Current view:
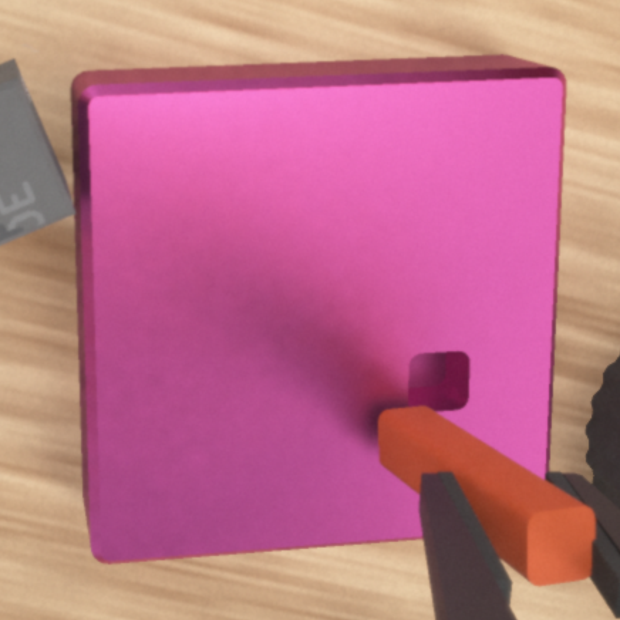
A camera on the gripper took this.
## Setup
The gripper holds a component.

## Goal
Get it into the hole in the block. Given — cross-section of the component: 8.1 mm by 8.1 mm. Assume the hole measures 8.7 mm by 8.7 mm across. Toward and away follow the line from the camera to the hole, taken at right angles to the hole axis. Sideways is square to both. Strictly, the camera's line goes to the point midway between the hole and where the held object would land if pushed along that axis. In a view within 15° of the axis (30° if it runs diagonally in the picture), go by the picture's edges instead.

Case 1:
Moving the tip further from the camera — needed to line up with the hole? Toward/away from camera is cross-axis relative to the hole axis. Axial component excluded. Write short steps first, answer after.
Tip at (405, 436), hole at (439, 381)
Gap along the axis ≈ 1.9 mm
Pushed straight in, it lands at (400, 430)
Its miss has a component of 12.1 px further from the camera
Scale that way ≈ 6.59 px/mm
Offset = 12.1 / 6.59 = 1.8 mm
=> No
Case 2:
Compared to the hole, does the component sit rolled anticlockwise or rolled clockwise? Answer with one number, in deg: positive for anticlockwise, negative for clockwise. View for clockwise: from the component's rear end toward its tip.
-1
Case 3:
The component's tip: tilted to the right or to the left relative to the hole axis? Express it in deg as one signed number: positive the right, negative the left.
-10
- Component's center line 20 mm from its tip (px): (488, 495)
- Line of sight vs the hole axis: 32 degrees
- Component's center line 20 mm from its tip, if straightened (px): (468, 514)
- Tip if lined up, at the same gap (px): (444, 387)
